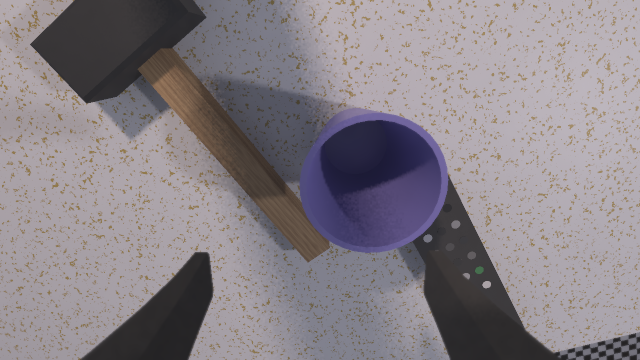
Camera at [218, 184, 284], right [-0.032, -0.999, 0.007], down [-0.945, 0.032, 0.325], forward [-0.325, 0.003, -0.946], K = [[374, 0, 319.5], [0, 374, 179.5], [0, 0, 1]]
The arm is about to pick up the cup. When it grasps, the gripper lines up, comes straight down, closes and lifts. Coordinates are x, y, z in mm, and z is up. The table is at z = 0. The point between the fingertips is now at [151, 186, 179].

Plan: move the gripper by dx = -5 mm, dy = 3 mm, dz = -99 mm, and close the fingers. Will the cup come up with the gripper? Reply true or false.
true

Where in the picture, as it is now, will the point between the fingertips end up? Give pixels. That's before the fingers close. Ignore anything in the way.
[312, 183]

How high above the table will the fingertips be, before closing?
80 mm
